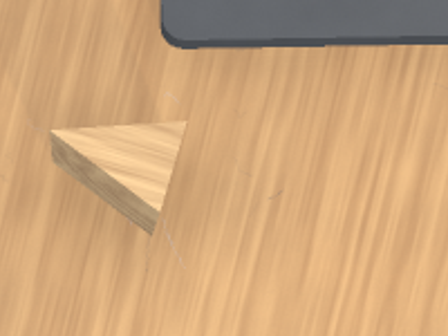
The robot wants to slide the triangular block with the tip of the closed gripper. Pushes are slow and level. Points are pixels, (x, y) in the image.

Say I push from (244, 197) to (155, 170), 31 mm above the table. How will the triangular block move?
It slides along with almost no turn.
